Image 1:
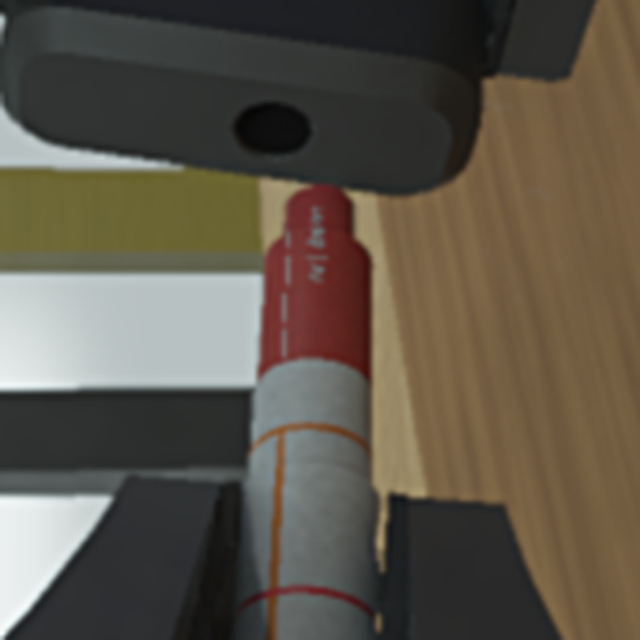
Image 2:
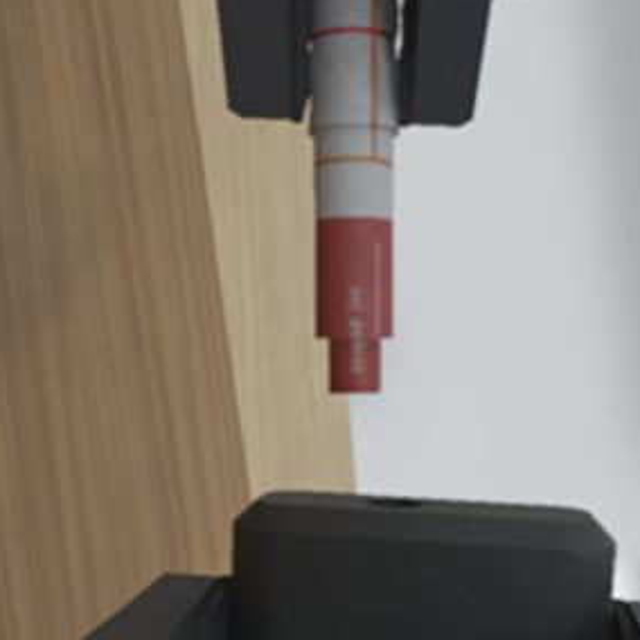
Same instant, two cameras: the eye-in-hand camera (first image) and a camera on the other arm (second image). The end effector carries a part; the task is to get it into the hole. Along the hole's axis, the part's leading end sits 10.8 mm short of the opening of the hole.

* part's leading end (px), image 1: (320, 208)
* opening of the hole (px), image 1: (273, 131)
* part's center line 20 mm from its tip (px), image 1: (312, 445)
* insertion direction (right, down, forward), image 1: [0.11, -0.74, 0.67]
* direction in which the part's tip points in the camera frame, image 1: [0.06, -0.74, 0.67]
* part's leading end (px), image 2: (354, 393)
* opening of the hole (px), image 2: (393, 502)
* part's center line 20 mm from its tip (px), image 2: (353, 179)
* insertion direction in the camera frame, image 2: [-0.05, 1.00, 0.08]
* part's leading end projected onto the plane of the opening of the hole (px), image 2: (349, 506)
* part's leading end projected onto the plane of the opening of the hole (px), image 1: (331, 100)
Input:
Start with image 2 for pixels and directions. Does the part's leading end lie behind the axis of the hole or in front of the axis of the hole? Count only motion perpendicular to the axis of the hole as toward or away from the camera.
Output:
in front
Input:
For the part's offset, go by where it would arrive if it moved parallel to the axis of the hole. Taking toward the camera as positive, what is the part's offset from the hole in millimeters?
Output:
3.8 mm
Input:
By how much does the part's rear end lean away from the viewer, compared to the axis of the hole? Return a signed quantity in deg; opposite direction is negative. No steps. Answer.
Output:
0
